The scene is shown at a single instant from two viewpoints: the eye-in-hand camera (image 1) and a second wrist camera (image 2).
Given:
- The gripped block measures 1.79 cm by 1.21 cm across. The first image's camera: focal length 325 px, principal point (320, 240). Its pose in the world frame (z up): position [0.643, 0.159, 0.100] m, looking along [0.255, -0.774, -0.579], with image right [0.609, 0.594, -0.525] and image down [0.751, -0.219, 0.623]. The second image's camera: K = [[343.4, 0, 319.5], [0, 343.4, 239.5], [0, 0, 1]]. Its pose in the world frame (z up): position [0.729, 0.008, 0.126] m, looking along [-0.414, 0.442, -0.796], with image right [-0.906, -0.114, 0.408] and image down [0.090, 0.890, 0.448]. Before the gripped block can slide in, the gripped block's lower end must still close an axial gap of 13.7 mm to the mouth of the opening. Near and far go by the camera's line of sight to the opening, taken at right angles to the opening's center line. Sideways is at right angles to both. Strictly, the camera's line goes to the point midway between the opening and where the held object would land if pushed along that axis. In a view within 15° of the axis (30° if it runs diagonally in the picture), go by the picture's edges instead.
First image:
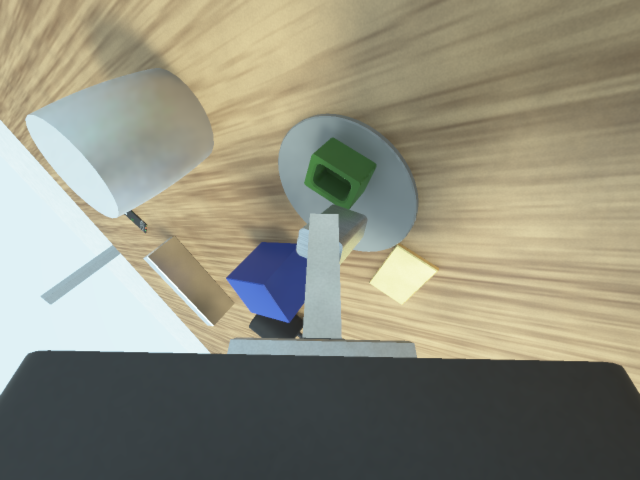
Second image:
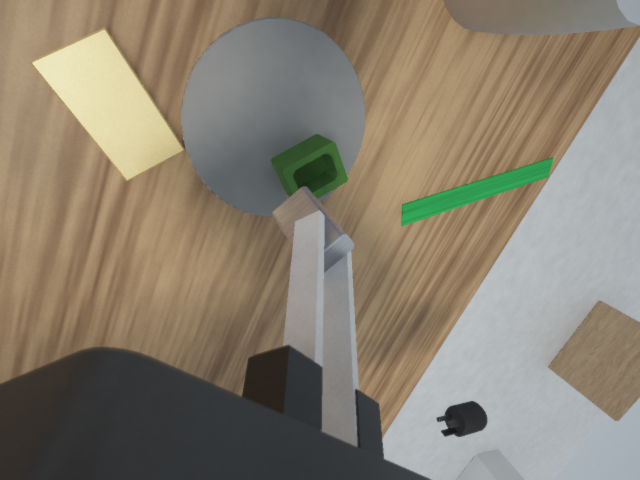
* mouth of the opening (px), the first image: (330, 183)
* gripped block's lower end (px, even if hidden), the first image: (346, 221)
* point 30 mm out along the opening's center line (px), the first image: (294, 221)
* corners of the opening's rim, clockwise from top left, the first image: (316, 162), (352, 184), (343, 204), (310, 183)
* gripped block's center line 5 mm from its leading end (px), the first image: (342, 225)
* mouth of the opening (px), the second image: (316, 175)
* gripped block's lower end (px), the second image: (293, 205)
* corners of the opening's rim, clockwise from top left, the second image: (292, 173), (330, 151), (340, 178), (303, 198)
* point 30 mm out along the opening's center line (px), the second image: (349, 199)
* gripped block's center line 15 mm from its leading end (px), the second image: (312, 230)
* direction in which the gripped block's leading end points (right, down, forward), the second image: [-0.51, -0.66, 0.55]
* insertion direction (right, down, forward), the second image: [-0.41, -0.45, 0.80]
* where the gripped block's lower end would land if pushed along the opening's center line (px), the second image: (282, 194)
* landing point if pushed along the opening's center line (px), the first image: (360, 204)
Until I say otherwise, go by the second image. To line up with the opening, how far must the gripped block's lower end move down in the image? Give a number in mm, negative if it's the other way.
-6.0
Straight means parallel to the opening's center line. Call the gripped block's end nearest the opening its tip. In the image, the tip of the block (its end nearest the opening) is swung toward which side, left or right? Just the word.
left
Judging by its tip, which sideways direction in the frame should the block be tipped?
Right
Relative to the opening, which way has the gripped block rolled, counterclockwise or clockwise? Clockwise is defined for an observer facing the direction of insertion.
counterclockwise
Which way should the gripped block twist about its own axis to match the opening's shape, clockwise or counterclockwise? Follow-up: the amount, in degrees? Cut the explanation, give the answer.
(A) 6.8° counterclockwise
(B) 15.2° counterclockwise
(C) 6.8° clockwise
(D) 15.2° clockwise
D
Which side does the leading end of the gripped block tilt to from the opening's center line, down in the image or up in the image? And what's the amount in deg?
17.8° up
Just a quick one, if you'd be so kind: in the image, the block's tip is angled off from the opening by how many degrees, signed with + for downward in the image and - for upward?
-17.8°
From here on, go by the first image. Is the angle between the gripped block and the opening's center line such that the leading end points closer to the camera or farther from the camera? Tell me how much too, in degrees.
18.9° farther
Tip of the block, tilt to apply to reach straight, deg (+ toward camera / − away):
18.9°
